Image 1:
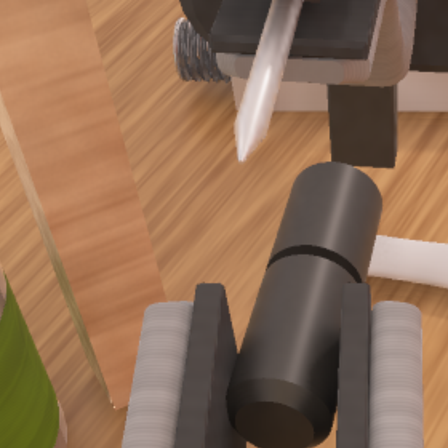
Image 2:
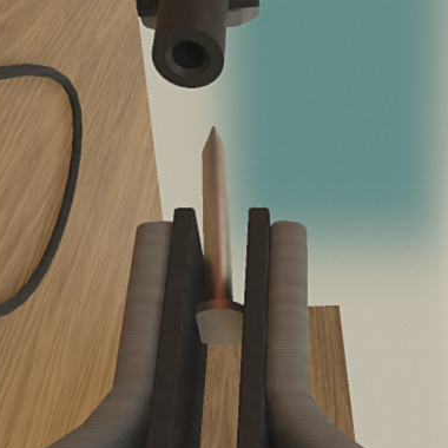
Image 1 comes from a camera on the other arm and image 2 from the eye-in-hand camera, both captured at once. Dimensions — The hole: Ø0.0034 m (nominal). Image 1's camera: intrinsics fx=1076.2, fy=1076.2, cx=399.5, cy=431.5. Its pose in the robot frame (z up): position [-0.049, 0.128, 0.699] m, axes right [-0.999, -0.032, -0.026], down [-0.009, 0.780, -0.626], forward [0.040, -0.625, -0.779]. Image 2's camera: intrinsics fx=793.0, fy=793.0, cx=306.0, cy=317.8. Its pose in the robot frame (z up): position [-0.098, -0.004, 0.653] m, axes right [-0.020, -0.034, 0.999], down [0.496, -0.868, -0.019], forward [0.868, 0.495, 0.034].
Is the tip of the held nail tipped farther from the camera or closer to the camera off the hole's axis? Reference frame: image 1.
Farther
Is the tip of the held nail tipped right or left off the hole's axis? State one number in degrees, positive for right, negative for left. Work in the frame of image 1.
2.8
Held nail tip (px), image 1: (240,162)
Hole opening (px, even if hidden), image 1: (337,200)
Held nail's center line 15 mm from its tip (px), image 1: (273,49)
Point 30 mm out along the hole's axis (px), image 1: (389,8)
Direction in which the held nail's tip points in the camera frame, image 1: [-0.11, 0.81, -0.58]
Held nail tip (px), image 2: (213,127)
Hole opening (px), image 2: (188,58)
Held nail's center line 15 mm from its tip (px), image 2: (216,232)
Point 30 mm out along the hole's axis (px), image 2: (161,290)
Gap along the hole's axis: 1.3 mm
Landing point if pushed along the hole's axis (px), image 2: (214,119)
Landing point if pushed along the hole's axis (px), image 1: (236,172)
